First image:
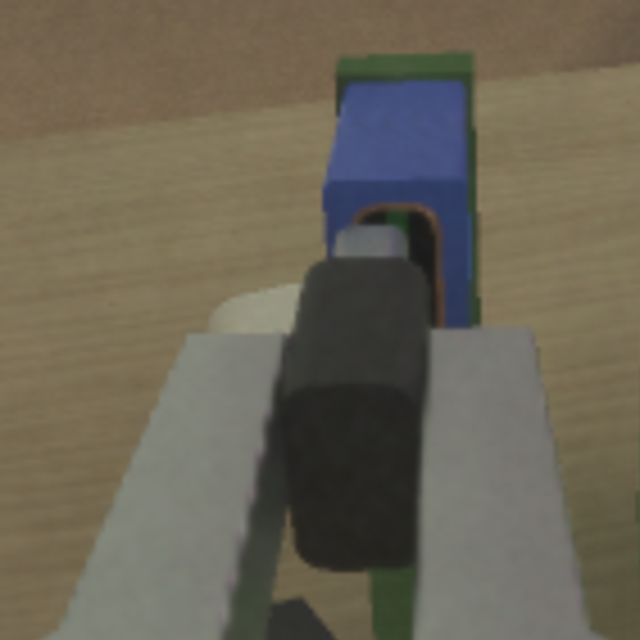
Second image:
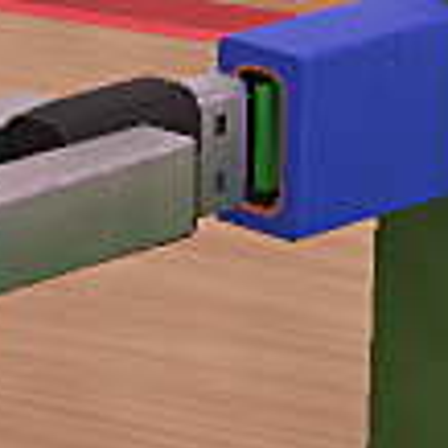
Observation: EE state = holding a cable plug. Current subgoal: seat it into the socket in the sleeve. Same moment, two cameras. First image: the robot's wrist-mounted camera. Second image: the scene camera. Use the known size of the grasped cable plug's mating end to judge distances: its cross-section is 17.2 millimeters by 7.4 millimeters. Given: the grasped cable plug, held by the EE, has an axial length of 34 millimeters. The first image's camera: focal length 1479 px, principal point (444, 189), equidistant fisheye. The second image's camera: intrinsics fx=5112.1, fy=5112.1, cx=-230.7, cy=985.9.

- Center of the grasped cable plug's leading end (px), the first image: (375, 299)
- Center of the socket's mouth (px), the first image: (398, 286)
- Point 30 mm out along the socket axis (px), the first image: (385, 435)
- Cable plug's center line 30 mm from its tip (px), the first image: (357, 453)
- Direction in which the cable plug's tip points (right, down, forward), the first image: [0.01, -0.38, 0.93]
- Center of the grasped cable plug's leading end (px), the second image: (227, 139)
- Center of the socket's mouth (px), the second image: (258, 139)
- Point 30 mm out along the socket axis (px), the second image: (91, 187)
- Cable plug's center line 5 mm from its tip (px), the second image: (199, 147)
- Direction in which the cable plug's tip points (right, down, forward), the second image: [0.75, -0.30, 0.59]
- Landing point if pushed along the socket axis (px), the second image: (245, 134)
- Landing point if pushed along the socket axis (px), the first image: (376, 285)

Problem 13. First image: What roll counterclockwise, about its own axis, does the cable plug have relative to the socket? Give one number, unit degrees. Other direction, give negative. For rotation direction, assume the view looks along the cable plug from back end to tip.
0

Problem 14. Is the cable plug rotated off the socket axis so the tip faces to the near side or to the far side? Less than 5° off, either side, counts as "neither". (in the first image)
neither
